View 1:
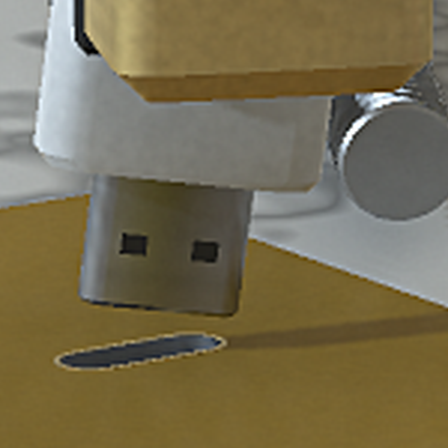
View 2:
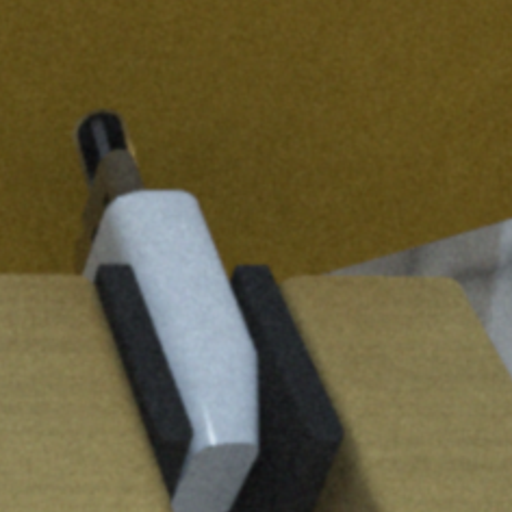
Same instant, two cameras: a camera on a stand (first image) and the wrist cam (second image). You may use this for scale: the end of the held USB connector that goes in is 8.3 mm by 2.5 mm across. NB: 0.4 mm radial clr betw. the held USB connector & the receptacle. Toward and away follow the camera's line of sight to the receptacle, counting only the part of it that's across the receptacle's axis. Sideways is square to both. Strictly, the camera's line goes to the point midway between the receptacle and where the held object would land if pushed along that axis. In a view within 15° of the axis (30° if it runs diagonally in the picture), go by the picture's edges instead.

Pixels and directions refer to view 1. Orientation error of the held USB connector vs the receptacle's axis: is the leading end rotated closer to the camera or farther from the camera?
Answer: closer
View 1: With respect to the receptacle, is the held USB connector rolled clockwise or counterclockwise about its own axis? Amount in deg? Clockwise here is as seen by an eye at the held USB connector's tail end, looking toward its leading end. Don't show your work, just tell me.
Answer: clockwise, 23.4 degrees
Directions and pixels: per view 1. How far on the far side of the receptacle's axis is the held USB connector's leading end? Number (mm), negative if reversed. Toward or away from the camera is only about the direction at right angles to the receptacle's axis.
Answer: -0.3
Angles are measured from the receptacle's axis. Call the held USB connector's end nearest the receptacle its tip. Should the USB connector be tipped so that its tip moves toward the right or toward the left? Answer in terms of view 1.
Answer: Its tip should move toward the right.
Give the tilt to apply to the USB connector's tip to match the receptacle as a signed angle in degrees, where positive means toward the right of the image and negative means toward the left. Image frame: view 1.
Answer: +8.3°
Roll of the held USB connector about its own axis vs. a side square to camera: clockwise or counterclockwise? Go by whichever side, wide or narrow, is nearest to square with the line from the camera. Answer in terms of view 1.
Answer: counterclockwise
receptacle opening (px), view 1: [140, 352]
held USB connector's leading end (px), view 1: [157, 307]
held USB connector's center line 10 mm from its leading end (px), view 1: [183, 114]
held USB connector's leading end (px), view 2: [106, 187]
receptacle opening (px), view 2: [107, 159]
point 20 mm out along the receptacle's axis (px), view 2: [174, 331]
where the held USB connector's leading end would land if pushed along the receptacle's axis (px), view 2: [98, 167]
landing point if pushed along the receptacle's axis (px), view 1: [157, 353]
